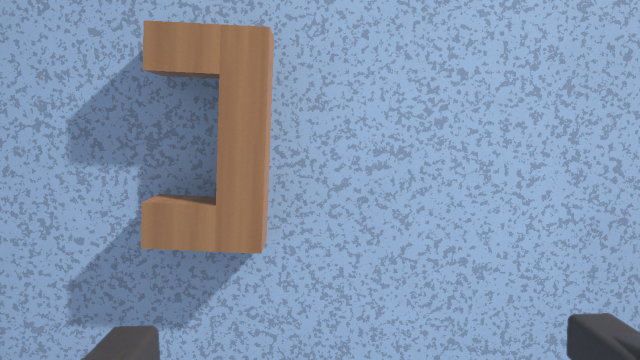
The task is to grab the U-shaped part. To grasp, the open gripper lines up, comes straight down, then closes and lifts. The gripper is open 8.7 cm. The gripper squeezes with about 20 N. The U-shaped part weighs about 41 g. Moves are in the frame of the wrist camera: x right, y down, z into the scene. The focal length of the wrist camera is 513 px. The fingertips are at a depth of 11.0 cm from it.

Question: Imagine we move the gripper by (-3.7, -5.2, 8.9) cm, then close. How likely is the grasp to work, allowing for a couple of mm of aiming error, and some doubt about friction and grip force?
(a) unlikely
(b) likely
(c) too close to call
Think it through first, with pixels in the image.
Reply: Open fingertips: (135, 138) and (360, 133)
Their height above the table: 2.8 cm
Way in: clear.
Between the pads: nothing. They close 0.4 cm short of it.
Answer: a

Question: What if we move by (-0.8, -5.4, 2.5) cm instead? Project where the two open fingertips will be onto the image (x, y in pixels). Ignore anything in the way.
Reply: (159, 111) and (488, 103)

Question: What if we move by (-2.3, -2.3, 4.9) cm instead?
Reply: (136, 220) and (416, 213)

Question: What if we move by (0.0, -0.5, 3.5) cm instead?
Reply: (199, 288) and (506, 280)
